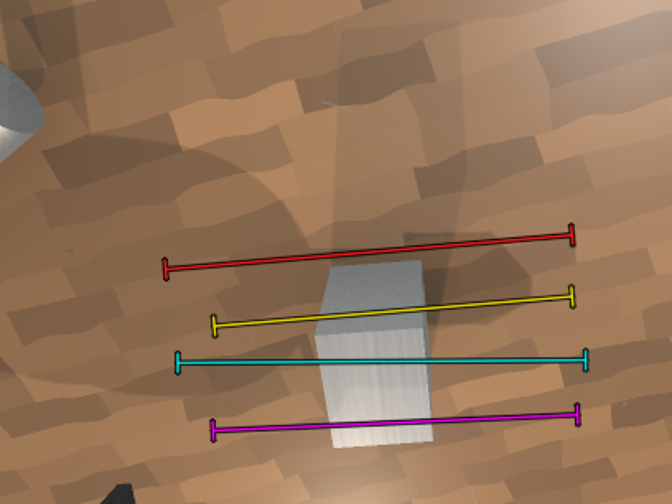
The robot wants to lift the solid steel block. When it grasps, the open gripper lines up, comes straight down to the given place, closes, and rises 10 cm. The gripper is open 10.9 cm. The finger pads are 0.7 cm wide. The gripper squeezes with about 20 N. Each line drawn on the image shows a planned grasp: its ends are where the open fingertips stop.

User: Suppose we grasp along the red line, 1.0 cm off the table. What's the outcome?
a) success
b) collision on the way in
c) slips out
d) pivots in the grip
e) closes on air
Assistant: e
